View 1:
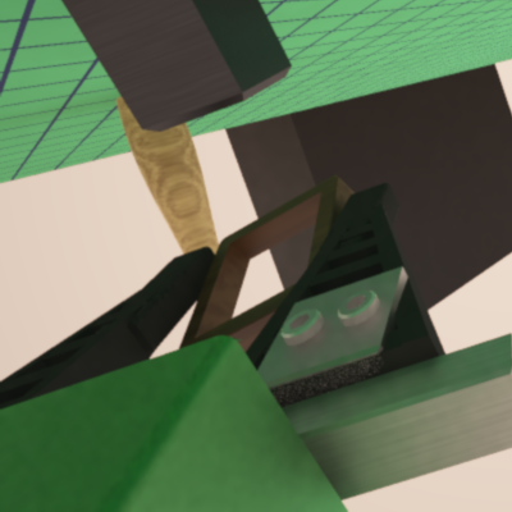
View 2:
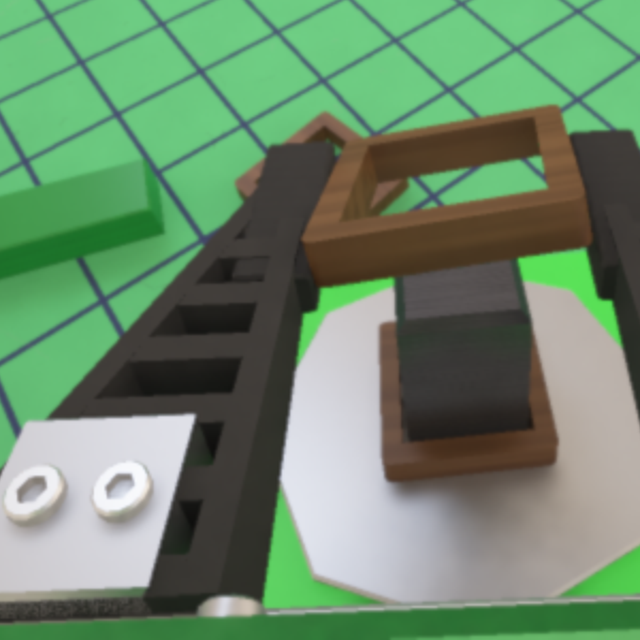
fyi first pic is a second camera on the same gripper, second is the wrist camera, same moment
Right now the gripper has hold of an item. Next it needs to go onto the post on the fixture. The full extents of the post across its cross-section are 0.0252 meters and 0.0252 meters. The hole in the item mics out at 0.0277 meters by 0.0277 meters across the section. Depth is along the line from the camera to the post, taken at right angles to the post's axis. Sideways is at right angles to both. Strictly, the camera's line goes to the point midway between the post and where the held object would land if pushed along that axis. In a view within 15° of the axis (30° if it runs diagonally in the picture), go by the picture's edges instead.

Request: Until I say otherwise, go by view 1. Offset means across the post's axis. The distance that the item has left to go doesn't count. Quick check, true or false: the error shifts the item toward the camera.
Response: True
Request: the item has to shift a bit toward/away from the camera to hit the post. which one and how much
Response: away, 15.6 mm
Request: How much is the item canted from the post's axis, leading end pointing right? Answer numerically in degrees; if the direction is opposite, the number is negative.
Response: -16.3
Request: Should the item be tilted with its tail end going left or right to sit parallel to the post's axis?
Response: Left
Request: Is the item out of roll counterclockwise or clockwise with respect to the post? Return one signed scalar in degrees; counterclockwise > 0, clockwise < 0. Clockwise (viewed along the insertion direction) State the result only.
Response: -5.8
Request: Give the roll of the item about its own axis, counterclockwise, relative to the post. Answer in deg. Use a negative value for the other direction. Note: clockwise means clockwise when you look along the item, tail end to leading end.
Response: -5.8
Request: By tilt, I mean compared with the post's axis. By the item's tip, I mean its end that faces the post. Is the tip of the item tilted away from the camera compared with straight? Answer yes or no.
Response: no
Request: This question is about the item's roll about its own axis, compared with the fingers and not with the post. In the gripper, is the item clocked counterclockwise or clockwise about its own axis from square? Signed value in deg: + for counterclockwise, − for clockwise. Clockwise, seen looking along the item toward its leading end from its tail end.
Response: -3.2
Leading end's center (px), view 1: (263, 258)
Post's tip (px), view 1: (227, 102)
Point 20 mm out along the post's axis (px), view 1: (267, 174)
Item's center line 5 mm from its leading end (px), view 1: (279, 271)
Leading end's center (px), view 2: (455, 206)
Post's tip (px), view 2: (457, 271)
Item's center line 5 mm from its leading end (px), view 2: (449, 176)
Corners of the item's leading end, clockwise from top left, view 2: (356, 177), (564, 141), (594, 248), (313, 291)
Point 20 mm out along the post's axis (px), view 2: (454, 193)
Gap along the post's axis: 33.4 mm
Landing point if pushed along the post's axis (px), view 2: (461, 349)
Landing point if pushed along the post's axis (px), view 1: (184, 126)
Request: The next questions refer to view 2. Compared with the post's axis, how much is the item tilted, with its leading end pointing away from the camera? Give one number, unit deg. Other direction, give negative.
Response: -16.4
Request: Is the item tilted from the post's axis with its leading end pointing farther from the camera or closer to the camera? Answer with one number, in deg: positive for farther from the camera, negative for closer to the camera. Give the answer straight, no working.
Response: -16.4
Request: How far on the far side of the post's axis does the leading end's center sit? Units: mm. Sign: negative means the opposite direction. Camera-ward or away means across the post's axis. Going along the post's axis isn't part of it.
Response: -18.4
